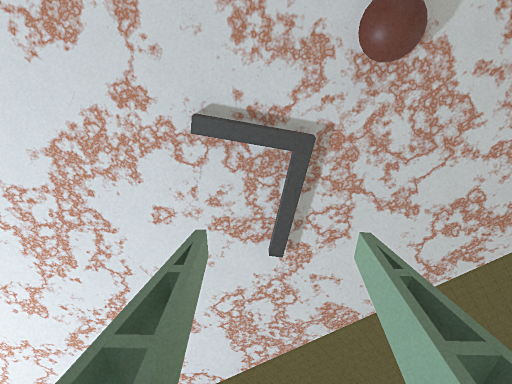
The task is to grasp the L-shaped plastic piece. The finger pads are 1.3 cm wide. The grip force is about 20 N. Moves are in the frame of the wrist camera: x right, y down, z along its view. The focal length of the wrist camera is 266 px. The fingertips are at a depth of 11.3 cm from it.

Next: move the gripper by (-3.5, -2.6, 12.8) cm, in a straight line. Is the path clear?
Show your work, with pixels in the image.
Path of the gripper's tip: (281, 244) to (229, 187)
Height above the table: 16.8 cm to 4.2 cm
Nothing is in the way.
Answer: Yes.

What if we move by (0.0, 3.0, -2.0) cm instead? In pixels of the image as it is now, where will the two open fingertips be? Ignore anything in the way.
(197, 338) and (378, 342)

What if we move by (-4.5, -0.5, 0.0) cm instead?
(100, 230) and (248, 232)

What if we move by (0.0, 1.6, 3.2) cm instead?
(218, 260) and (334, 262)
